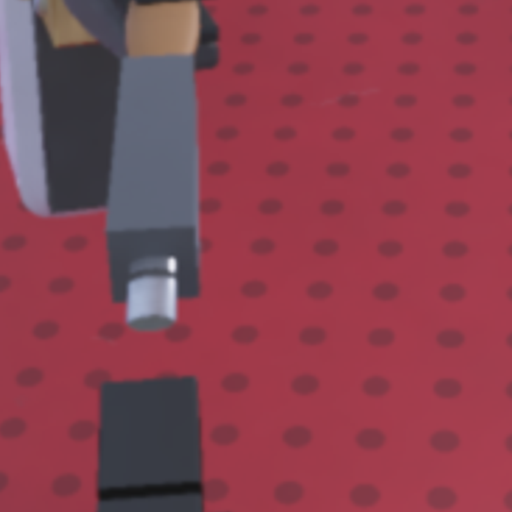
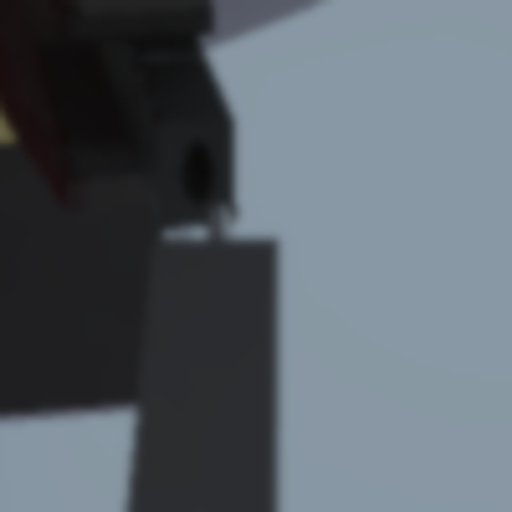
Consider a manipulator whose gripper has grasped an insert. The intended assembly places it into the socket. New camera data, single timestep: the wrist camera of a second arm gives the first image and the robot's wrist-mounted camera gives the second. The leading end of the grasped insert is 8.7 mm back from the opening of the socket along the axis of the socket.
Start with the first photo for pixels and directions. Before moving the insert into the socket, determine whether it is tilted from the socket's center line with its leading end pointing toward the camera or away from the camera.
Toward
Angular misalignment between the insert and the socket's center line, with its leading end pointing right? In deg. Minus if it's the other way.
-1
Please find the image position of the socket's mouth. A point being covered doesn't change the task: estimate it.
(151, 402)
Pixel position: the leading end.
(150, 323)
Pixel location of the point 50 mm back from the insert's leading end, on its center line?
(160, 76)
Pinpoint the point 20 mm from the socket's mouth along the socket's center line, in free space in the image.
(150, 232)
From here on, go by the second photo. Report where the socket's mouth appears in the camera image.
(197, 174)
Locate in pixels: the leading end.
(220, 232)
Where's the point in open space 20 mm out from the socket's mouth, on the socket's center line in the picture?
(253, 317)
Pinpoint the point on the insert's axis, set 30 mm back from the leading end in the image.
(207, 483)
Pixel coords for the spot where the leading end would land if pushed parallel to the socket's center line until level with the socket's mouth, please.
(197, 173)
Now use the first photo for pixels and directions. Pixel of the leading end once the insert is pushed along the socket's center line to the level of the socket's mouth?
(151, 402)
